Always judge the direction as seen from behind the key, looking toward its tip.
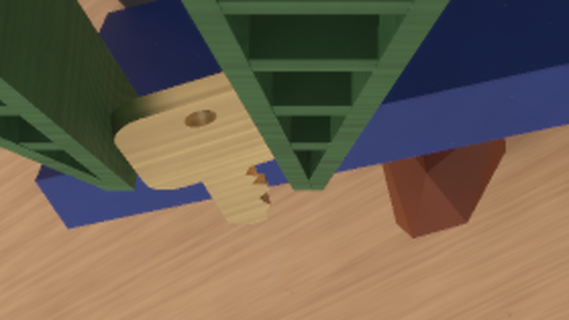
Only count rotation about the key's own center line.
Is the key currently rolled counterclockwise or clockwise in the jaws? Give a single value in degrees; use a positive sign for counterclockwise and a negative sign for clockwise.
+18
